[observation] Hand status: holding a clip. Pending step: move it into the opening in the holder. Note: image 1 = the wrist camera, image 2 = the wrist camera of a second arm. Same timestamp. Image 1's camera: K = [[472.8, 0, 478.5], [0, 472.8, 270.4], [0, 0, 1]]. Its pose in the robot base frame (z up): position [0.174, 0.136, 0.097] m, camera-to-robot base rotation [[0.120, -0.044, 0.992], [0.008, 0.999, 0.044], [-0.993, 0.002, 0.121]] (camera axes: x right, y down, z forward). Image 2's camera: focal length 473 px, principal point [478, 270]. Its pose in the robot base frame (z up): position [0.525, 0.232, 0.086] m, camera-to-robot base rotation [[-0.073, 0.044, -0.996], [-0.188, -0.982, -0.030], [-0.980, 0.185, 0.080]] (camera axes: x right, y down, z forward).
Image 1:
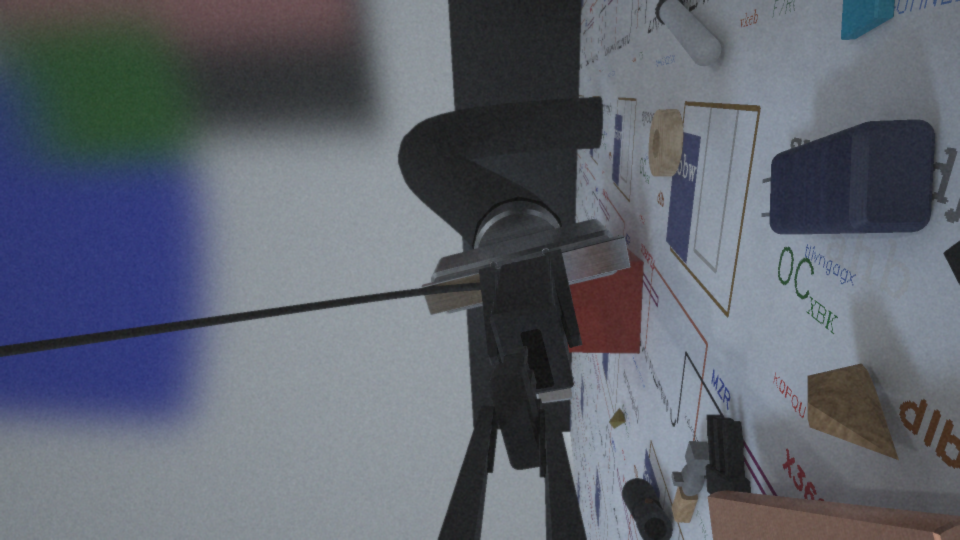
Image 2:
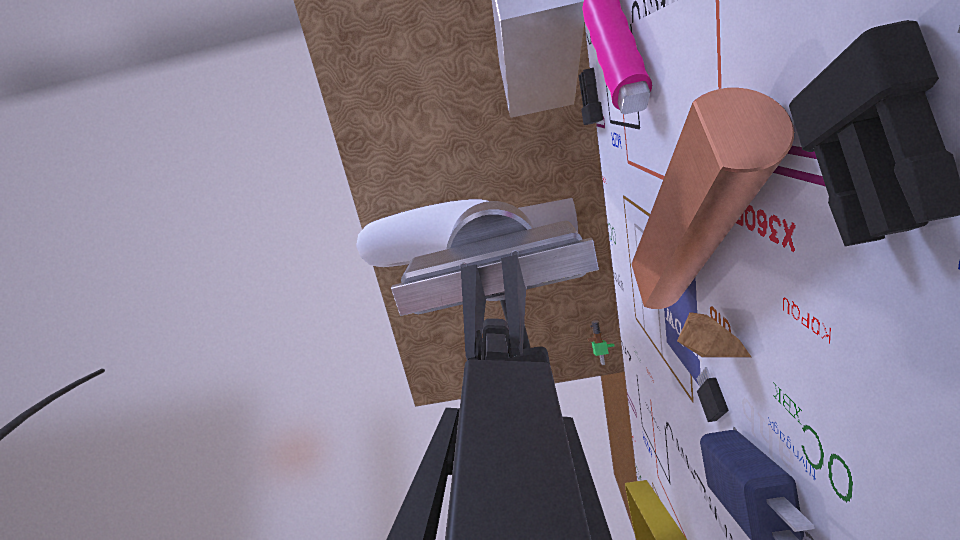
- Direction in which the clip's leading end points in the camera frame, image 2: [-0.01, 0.13, -0.99]
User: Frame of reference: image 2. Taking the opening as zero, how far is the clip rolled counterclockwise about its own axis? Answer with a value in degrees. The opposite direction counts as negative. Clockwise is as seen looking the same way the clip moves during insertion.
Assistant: 1.3
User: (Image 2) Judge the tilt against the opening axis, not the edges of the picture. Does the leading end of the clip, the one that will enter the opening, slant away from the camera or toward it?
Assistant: toward
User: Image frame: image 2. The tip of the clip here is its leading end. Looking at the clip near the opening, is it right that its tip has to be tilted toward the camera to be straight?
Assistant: No
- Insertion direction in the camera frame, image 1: [0.11, -0.31, 0.94]
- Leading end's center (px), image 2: [495, 383]
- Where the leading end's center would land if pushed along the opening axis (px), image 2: [495, 409]
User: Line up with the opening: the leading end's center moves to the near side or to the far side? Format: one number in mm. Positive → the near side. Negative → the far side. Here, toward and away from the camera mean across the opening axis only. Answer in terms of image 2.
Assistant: 1.8
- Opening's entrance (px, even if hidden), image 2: [510, 404]
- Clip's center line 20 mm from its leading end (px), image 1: [520, 398]
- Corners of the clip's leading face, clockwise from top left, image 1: [506, 349], [526, 345], [542, 404], [522, 408]
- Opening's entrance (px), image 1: [537, 359]
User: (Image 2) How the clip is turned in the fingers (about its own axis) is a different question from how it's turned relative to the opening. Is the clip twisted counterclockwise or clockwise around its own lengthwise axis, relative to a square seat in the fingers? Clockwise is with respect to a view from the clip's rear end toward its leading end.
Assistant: Counterclockwise
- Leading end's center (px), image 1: [524, 377]
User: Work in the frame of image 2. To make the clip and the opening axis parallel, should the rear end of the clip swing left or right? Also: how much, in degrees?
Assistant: Right, 1.2°
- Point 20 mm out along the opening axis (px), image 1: [538, 385]
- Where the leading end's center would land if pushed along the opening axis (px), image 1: [525, 357]
